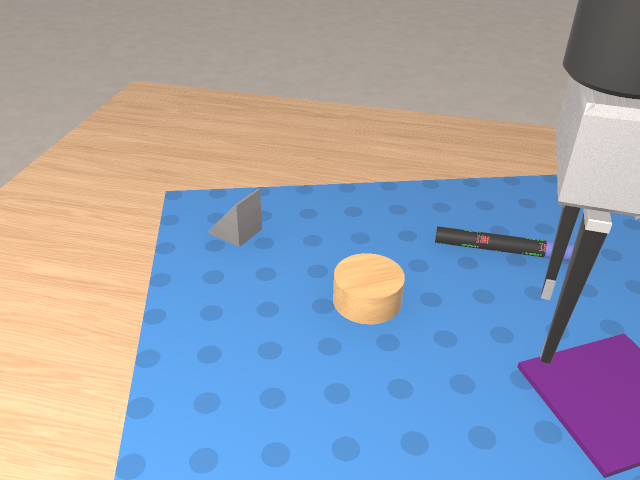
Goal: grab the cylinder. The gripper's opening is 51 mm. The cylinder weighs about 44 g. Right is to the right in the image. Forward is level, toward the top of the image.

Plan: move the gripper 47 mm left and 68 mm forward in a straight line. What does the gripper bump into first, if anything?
Nothing
